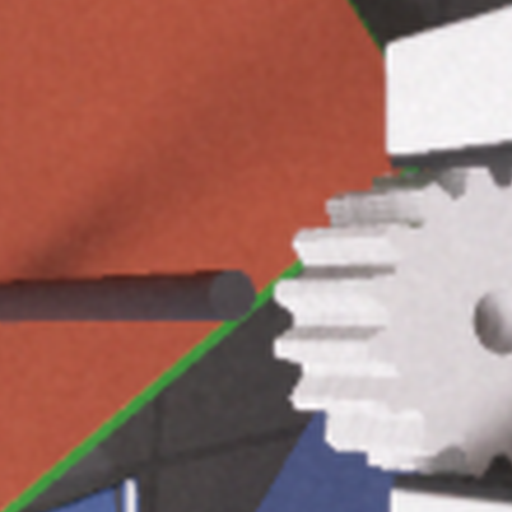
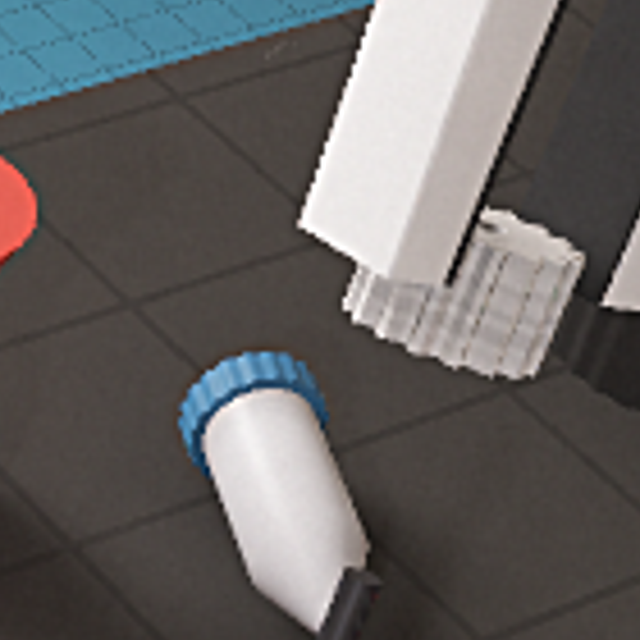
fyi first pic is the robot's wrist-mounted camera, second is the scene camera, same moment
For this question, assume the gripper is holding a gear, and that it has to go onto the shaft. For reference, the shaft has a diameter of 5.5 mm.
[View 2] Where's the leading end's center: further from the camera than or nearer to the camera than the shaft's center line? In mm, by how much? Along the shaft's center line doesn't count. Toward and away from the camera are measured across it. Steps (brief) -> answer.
View 2: leading end at [440, 337], shaft at [363, 576]
View 1: leading end at [402, 321], shaft at [233, 295]
Let g be the gap along the axis, d the offset away from view 2's camera, and s the offset to the right in view 2
s ≈ -2.7 mm
In view 2 it looks 32.8 mm out along the axis: 0.95 g + 0.3 d = 32.8
In view 1 it looks 2.9 mm across the axis (down is positive): -0.75 d - 0.66 s = 2.9
Solving: g = 35.0 mm, d = -1.5 mm
Final answer: 1.5 mm nearer

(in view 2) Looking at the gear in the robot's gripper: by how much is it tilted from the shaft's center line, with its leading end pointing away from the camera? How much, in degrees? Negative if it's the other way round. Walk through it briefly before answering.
If it were straight, the gear would be seen about 77° from end-on
It's seen about 77° from end-on
Its back end leans 77 - 77 = 0°
Final answer: 0
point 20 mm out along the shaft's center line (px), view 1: [329, 292]
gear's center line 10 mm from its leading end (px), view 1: [464, 321]
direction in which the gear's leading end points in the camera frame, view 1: [-0.35, 0.02, 0.94]
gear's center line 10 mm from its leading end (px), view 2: [469, 266]
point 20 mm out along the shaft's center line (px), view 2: [418, 443]
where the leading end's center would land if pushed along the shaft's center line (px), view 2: [343, 572]
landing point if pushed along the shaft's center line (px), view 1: [224, 322]
